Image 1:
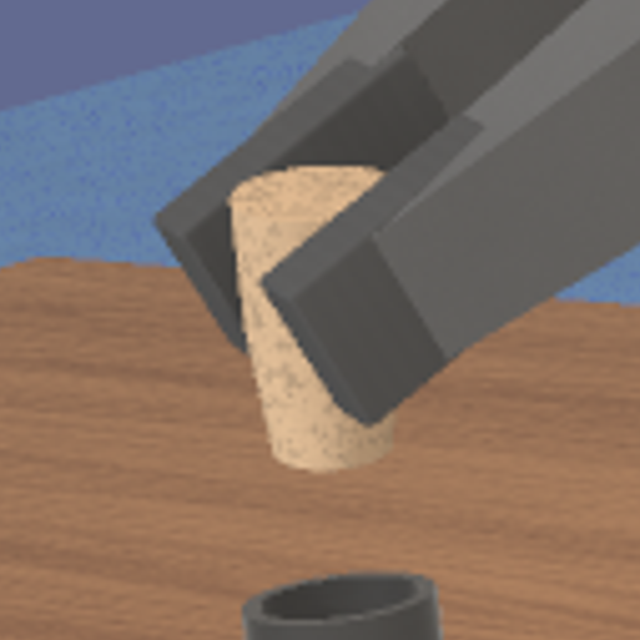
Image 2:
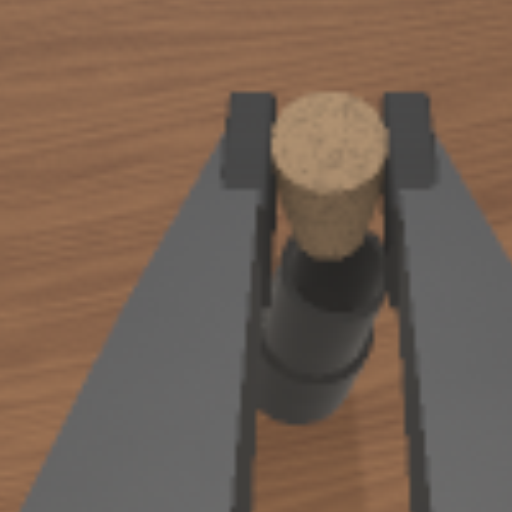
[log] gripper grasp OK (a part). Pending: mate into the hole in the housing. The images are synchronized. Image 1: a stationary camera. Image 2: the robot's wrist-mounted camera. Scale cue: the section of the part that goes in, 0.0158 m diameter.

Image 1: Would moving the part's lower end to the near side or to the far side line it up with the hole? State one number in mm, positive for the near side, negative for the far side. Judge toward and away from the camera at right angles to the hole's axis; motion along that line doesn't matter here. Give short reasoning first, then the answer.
Image 1: leading end at (333, 448), hole at (338, 597)
Image 2: leading end at (329, 226), hole at (336, 269)
Let g be the gap along the axis, d the offset away from image 1's camera, and s the offset to the right in image 1
s ≈ 1.3 mm
In image 1 it looks 14.9 mm out along the axis: 0.97 g + 0.24 d = 14.9
In image 2 it looks -3.6 mm across the axis (right is positive): 1.0 d - 0.1 s = -3.6
Solving: g = 16.2 mm, d = -3.5 mm
=> -3.5

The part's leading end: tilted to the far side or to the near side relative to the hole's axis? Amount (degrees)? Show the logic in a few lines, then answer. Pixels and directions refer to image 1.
If it were straight, the part would be seen about 77° from end-on
It's seen about 69° from end-on
Its top leans 77 - 69 = 8° to the near side, so its leading end points to the far side
=> Far side, 8 degrees
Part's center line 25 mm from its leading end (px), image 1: (315, 212)
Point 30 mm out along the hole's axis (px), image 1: (301, 309)
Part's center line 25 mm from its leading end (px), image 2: (329, 148)
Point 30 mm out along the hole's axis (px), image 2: (367, 190)
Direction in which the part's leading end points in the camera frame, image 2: [-0.02, 0.54, 0.84]
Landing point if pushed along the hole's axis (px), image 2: (315, 266)
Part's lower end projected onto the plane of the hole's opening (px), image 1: (353, 604)
